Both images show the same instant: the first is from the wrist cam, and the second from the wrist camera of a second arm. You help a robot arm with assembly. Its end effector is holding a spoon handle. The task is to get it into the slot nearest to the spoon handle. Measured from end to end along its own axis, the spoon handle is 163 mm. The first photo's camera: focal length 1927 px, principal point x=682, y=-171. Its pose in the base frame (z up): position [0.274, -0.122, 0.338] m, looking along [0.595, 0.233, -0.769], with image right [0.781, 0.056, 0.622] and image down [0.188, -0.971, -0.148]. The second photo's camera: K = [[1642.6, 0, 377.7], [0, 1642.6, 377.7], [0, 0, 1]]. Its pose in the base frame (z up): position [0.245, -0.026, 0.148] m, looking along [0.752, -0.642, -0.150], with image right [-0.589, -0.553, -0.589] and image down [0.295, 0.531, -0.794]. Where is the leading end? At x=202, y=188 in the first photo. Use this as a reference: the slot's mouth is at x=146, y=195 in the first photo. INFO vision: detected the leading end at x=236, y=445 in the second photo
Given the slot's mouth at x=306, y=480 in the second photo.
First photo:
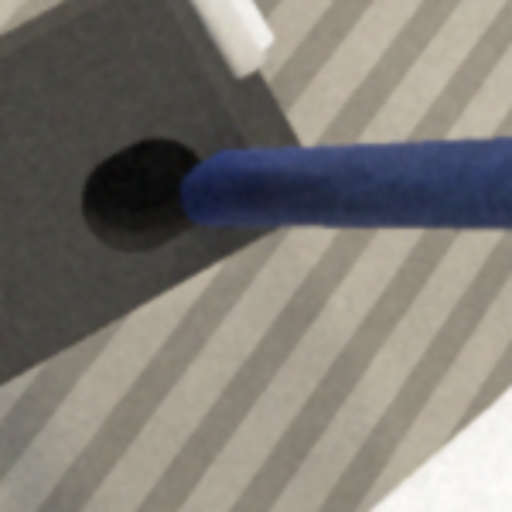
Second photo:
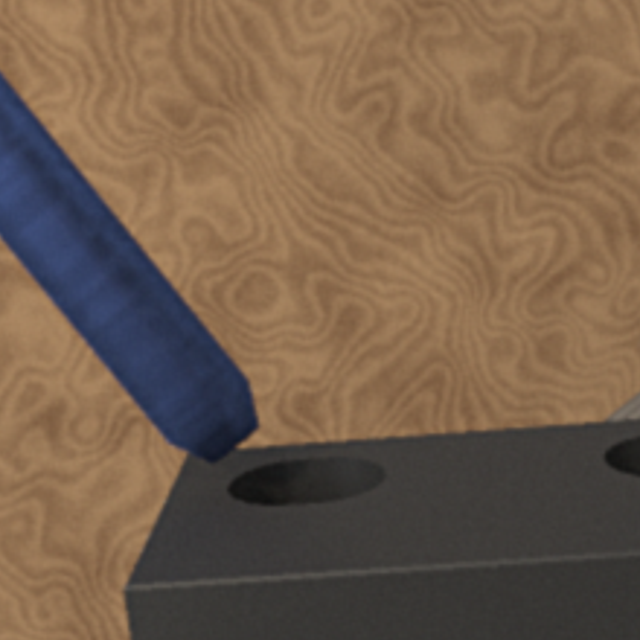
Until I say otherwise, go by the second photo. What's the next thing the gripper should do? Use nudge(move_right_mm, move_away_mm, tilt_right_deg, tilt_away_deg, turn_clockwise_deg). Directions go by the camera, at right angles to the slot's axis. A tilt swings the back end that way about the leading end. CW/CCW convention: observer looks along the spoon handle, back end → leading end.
nudge(6.1, -2.9, 32, -11, -3)
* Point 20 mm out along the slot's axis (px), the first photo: x=126, y=241
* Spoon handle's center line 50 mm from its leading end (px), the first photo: x=450, y=183
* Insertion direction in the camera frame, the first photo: [-0.17, -0.06, 0.98]
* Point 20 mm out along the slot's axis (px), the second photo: x=283, y=269
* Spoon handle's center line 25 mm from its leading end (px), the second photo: x=63, y=233
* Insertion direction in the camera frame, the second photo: [0.09, 0.95, 0.28]
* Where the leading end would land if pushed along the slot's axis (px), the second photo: x=240, y=478
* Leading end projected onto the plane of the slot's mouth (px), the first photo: x=204, y=181
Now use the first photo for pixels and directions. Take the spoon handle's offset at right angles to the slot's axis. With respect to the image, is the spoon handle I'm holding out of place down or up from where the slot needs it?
up
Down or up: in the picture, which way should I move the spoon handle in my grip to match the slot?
down
